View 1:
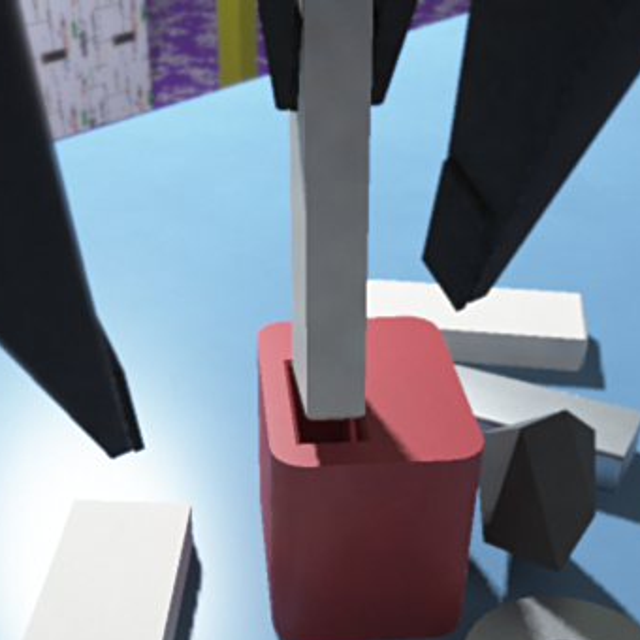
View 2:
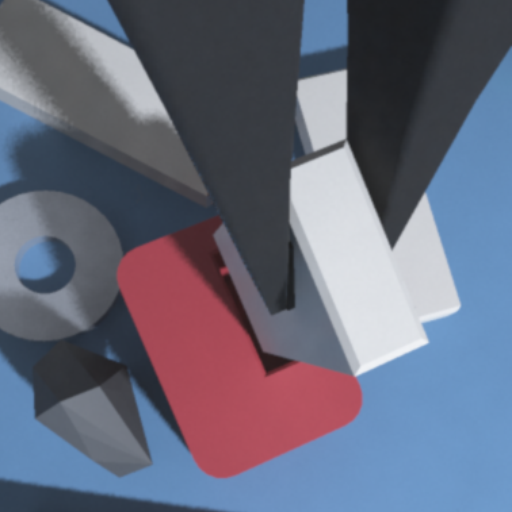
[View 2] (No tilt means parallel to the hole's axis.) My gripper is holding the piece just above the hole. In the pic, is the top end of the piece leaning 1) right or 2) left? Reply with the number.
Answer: 1

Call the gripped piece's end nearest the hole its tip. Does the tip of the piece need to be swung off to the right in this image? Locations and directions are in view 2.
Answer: Yes.

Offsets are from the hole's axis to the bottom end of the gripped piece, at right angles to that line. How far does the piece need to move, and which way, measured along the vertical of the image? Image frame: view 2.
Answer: 3.9 mm toward the bottom

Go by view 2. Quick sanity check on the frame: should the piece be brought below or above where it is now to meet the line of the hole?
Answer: Below

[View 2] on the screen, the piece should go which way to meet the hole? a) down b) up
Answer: a

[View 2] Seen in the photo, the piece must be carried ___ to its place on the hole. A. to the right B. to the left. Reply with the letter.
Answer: A

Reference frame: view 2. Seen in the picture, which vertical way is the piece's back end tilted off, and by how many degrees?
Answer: Down, 9.5°

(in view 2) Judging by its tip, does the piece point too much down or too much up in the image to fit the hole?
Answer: up
